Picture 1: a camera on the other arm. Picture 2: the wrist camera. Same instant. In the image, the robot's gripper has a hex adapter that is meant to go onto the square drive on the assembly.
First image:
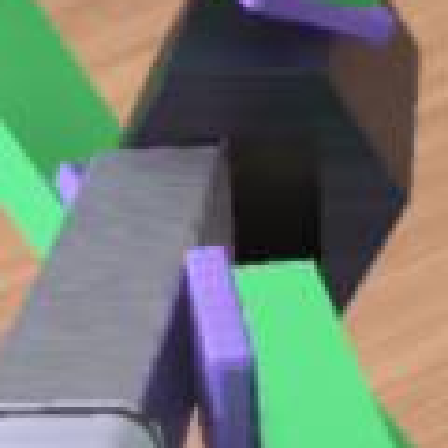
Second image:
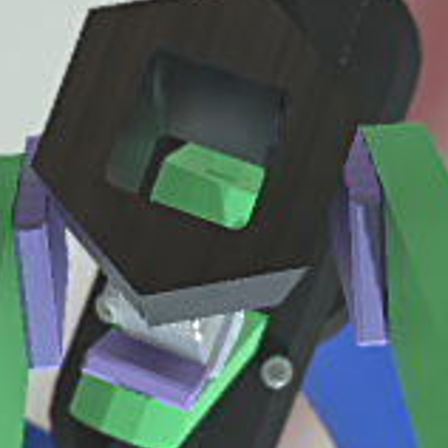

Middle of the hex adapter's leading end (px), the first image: [250, 203]
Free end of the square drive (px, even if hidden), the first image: [166, 207]
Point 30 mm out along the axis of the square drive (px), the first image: [210, 95]
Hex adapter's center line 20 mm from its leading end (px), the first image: [270, 121]
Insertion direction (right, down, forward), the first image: [-0.17, 0.34, -0.93]
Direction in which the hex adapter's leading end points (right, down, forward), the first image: [-0.16, 0.35, -0.92]
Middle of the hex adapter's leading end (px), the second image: [194, 204]
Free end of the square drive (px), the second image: [170, 269]
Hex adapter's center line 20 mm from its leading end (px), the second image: [196, 175]
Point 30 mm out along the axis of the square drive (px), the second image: [161, 229]
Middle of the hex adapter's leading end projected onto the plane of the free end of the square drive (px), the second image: [194, 205]
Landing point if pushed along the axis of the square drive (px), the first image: [249, 205]
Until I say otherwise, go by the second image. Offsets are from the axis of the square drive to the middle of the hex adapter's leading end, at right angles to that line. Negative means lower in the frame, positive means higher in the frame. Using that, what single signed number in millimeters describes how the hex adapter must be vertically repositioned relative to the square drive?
-5 mm
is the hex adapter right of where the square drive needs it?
yes
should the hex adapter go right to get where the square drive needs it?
no
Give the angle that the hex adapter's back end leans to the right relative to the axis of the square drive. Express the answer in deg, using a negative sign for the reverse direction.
+0.8
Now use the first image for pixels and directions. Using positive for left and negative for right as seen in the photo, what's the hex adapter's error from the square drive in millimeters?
-5 mm
